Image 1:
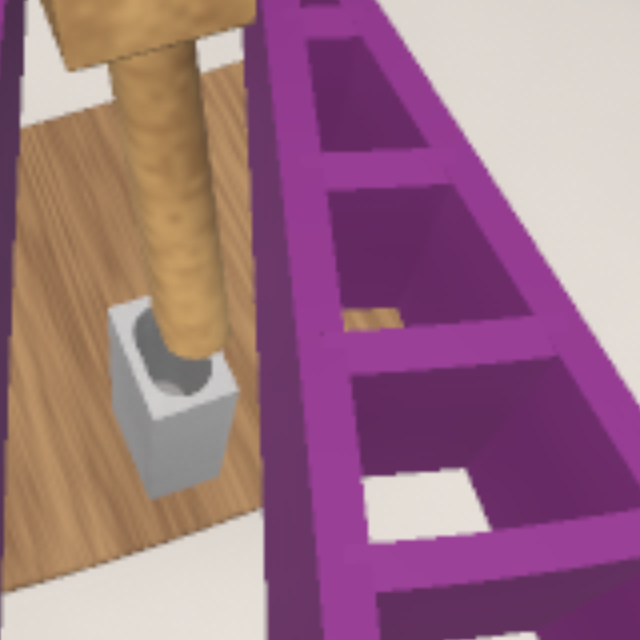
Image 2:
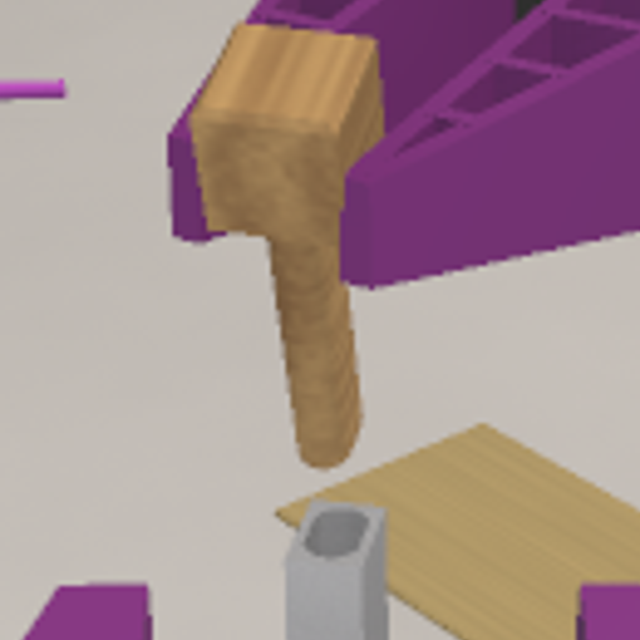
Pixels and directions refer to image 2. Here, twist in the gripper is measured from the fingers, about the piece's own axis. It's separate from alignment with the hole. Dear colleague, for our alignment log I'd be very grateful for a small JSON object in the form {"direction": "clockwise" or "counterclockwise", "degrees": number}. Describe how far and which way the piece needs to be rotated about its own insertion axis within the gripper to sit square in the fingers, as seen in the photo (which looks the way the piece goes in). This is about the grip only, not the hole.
{"direction": "clockwise", "degrees": 15}
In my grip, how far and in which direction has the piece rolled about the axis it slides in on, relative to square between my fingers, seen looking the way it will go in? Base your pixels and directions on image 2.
15° counterclockwise
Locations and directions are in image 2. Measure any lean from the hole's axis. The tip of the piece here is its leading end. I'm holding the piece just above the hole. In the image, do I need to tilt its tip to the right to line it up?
No
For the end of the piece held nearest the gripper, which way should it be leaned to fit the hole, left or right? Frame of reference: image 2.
right
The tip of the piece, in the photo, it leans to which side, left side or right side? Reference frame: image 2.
right
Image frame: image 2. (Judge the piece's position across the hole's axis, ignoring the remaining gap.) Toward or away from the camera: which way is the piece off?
Away from the camera
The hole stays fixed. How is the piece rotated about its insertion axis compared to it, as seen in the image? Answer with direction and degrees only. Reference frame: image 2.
clockwise 4 degrees
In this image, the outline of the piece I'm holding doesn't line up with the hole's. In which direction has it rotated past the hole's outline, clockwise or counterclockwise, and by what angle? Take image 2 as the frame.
Clockwise, 4°.
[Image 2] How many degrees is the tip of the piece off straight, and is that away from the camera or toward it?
19°, away from the camera
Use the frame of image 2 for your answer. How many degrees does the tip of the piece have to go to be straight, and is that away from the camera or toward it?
19°, toward the camera
